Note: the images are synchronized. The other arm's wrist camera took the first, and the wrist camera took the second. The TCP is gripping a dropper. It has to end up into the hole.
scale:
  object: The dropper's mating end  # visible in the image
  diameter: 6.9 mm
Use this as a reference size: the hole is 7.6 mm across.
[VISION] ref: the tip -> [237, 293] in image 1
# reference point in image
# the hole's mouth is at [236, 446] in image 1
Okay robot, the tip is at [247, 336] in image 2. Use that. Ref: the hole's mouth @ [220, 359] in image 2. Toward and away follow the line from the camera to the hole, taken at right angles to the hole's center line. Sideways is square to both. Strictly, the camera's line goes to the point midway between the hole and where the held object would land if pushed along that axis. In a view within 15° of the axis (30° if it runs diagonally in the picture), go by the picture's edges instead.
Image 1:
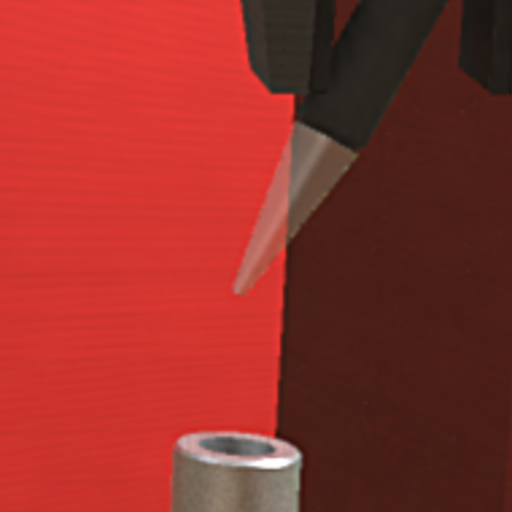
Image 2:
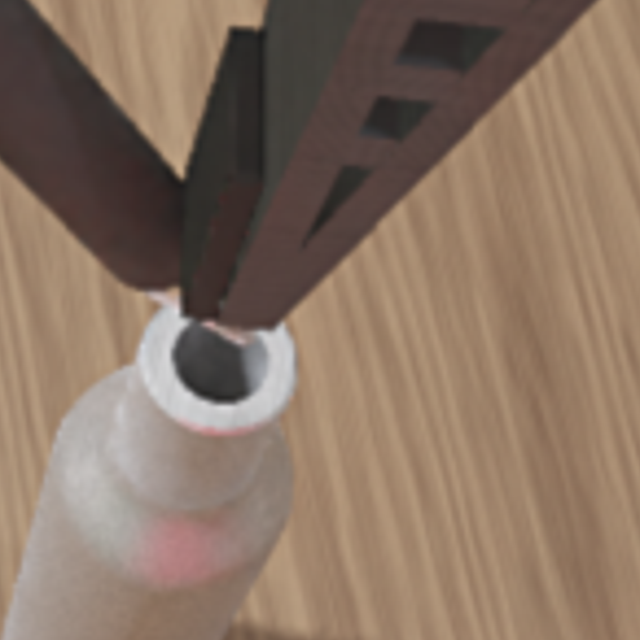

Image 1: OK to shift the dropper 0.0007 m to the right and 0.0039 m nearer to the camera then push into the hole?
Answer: No. Tilt the dropper's top 26° to the left and 8° nearer to the camera, pivoting on its tip. Then make that move, and guide it straight in.
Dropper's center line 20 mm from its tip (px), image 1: [337, 117]
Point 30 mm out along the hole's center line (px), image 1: [253, 142]
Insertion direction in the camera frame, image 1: [-0.04, 1.00, 0.08]
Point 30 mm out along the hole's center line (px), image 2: [288, 194]
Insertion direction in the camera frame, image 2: [-0.01, 0.44, 0.90]
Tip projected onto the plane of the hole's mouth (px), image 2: [217, 406]
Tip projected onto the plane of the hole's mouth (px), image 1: [230, 436]
